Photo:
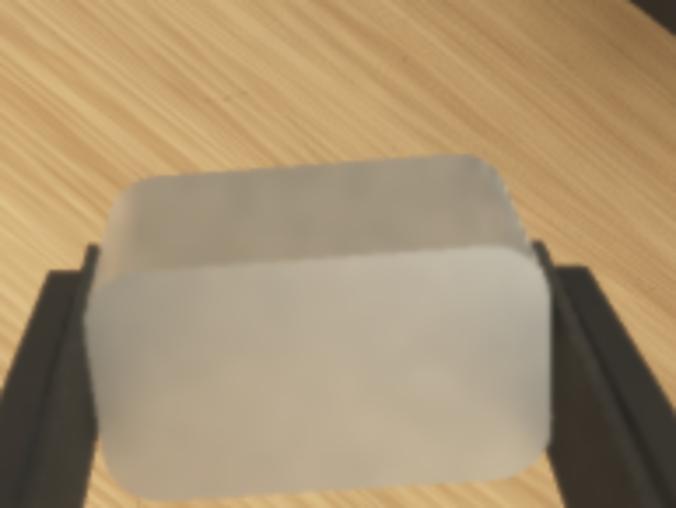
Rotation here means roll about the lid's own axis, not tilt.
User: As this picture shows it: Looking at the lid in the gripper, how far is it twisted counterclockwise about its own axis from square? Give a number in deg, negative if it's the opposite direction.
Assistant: 4
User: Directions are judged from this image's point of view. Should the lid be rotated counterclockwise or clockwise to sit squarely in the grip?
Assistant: clockwise
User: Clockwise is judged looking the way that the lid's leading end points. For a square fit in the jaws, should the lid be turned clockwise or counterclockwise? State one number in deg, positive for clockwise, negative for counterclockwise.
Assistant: 4
